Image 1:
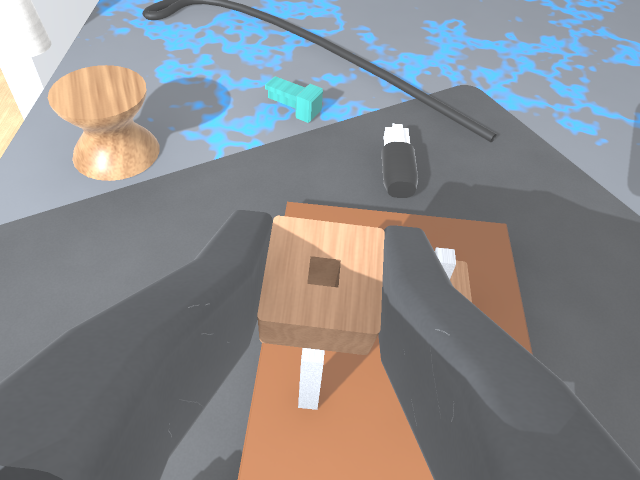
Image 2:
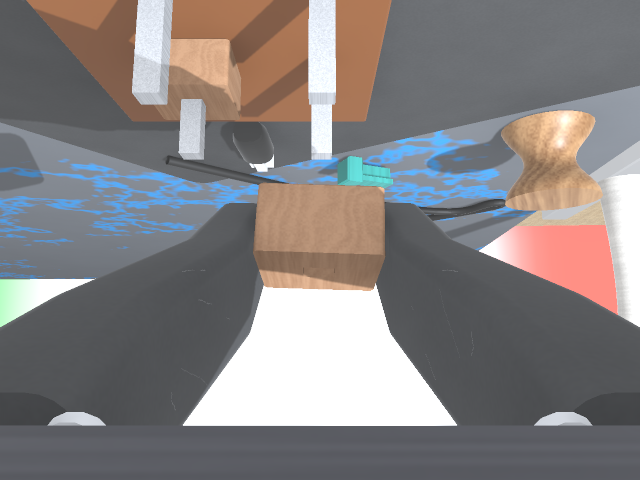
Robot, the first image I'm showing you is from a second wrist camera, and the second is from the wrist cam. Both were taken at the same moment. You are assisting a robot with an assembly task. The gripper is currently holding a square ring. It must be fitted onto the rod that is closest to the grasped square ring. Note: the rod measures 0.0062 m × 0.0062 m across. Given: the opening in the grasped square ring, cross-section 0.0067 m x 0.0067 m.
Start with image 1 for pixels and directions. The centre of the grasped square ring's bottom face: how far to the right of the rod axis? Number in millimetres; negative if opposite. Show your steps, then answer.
Leading end at (319, 298), rod at (313, 351)
Gap along the axis ≈ 26.4 mm
Pushed straight on, it lands at (314, 352)
Its miss has a component of 0.8 px right
Scale that way ≈ 3.6 px/mm
Offset = 0.8 / 3.6 = 0.2 mm
Answer: 0.2
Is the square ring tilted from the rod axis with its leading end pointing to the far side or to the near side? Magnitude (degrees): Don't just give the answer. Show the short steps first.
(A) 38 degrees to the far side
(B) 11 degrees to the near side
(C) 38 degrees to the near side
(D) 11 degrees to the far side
Leading end at (319, 298)
10 mm back along its center line: (322, 280)
If it were straight, that would be at (321, 273)
The difference has a component of 6.9 px to the near side
At about 3.59 px/mm, that's 6.9 / 3.59 = 1.9 mm
Its tail end leans asin(1.9 / 10) = 11° that way, so its leading end points to the far side
Answer: D
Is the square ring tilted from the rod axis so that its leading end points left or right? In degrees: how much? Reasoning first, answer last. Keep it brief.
Leading end at (319, 298)
10 mm back along its center line: (322, 280)
If it were straight, that would be at (321, 273)
The difference has a component of 1.5 px right
At about 4.47 px/mm, that's 1.5 / 4.47 = 0.3 mm
Its tail end leans asin(0.3 / 10) = 2° that way, so its leading end points left
Answer: 2 degrees left
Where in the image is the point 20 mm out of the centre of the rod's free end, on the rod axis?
(317, 312)
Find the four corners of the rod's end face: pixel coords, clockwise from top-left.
(303, 340), (325, 343), (323, 363), (301, 360)
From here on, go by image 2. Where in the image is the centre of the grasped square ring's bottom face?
(321, 210)
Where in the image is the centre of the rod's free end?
(322, 98)
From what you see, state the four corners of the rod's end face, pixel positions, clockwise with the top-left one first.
(308, 92), (335, 92), (335, 104), (309, 104)
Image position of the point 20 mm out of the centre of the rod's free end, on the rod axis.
(322, 182)
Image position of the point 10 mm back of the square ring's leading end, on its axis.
(319, 252)
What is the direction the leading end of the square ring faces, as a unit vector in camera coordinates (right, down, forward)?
[0.03, -0.93, 0.36]
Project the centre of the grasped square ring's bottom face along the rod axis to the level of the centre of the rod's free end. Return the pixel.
(321, 98)
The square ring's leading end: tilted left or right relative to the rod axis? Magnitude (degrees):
2 degrees right
